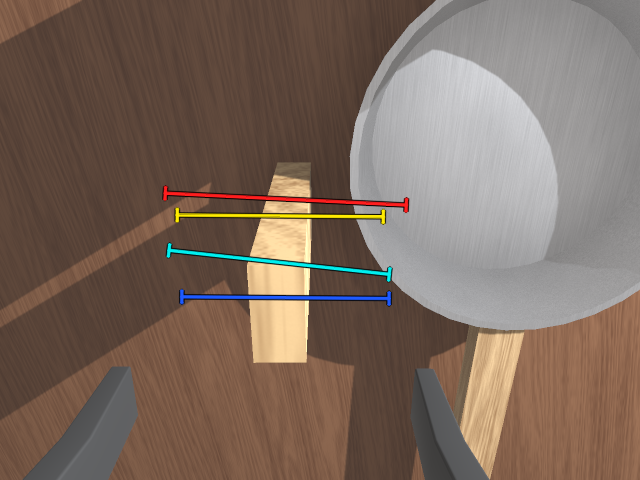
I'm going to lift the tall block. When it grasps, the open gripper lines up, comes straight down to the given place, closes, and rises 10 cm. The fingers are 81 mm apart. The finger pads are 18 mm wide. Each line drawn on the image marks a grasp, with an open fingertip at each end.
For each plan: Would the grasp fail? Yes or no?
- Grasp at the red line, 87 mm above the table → Yes
